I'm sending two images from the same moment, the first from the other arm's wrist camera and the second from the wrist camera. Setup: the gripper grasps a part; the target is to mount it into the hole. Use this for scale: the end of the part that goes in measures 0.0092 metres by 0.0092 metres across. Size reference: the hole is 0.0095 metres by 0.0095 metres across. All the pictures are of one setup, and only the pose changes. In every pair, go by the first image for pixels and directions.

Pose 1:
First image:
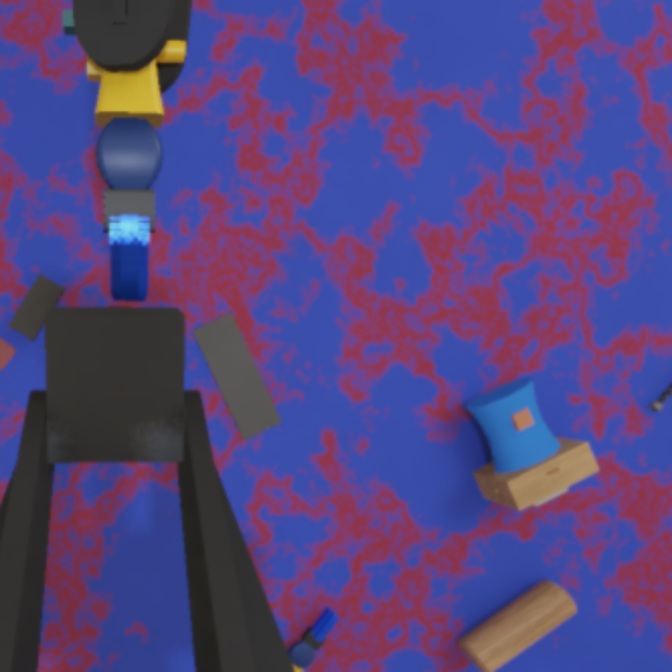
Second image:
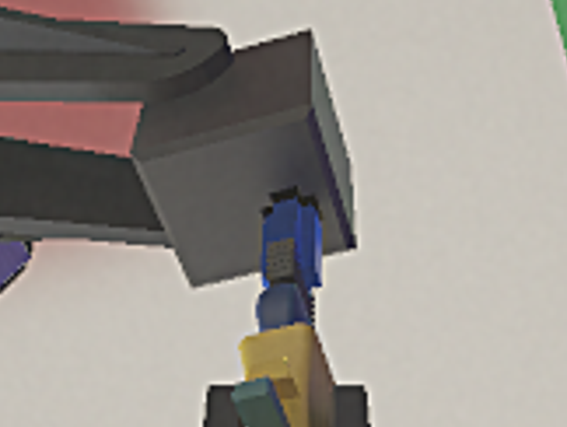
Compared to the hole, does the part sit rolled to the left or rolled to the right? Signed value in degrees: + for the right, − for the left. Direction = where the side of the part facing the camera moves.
0
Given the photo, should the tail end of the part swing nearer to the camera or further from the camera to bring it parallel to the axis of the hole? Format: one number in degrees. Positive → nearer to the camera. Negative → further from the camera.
0
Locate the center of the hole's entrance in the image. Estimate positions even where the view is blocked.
[129, 307]
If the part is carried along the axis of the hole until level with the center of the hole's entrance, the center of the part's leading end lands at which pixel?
[129, 307]

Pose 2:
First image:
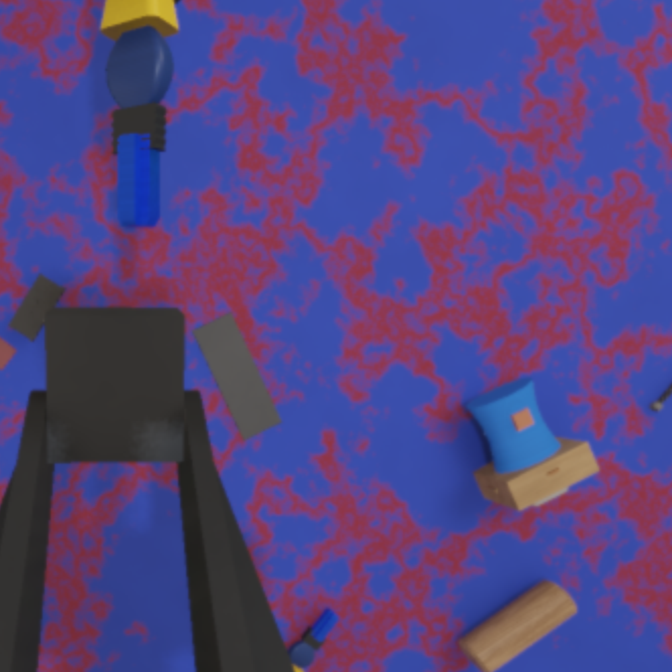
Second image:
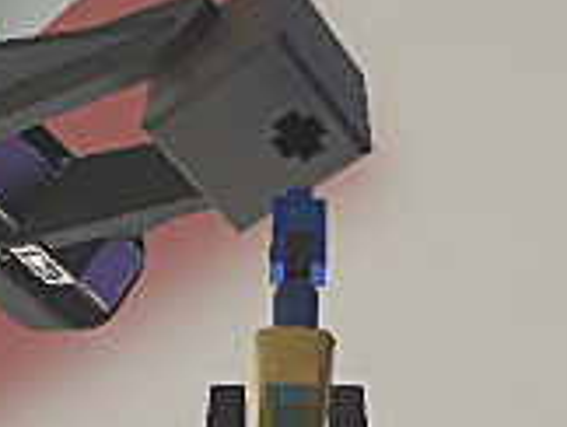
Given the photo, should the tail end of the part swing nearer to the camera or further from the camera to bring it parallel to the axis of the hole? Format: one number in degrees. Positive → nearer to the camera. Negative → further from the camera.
-2
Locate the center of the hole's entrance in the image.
[129, 307]
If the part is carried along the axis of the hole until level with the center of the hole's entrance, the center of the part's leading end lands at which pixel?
[138, 307]

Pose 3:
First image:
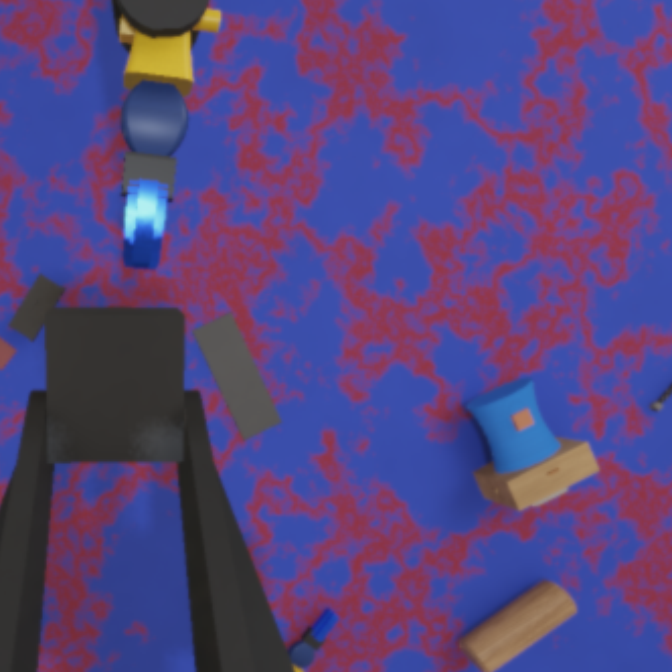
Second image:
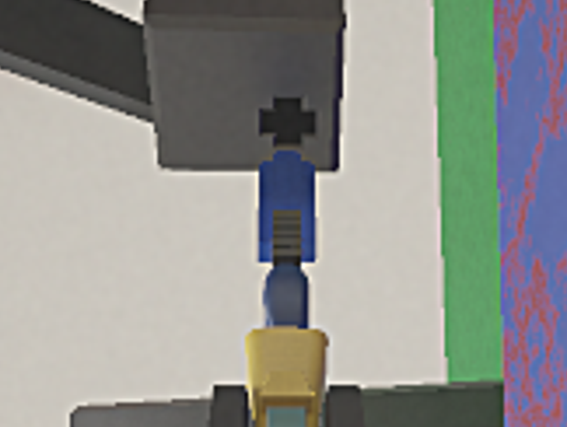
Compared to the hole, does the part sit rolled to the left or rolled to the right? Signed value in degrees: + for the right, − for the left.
0
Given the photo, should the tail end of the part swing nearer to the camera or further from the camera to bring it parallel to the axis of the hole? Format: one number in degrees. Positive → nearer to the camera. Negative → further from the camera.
0
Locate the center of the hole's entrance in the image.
[129, 307]
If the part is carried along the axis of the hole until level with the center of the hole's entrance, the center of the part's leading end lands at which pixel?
[140, 307]

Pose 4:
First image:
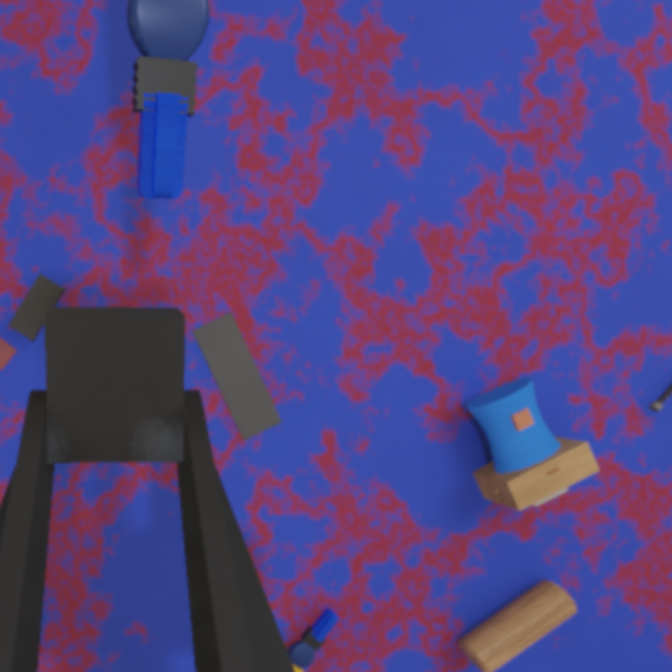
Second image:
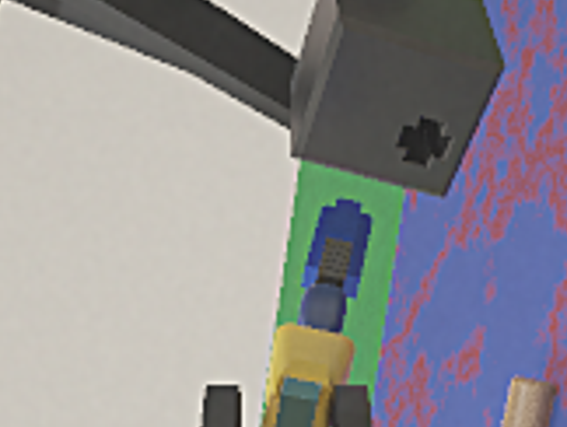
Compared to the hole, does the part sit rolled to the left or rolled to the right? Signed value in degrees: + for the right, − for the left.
8
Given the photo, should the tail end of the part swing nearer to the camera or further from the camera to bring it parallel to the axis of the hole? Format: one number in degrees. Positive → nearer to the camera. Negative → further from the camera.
-9
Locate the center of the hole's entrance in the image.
[129, 307]
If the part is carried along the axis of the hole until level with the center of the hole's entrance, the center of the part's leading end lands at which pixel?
[158, 307]
